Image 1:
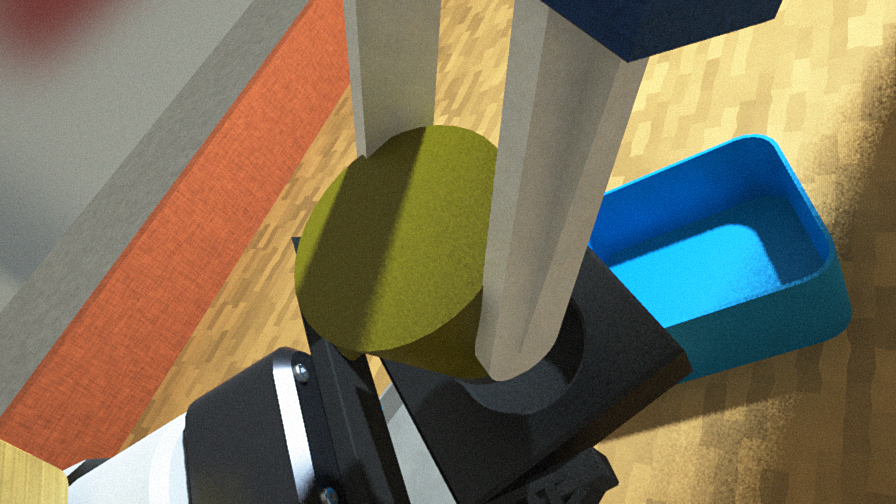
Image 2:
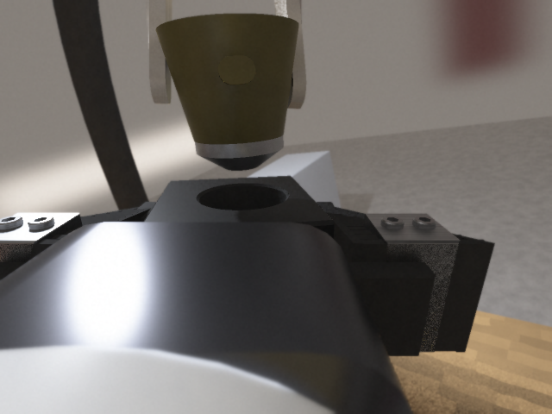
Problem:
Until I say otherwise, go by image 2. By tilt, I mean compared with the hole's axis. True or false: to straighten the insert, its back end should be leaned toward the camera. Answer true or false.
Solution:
false

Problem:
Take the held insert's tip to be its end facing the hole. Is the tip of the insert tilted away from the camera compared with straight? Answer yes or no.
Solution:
yes

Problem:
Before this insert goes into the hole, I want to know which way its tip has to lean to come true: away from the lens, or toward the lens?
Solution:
Toward the lens

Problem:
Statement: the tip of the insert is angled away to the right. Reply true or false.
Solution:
true

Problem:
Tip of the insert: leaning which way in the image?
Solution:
Right
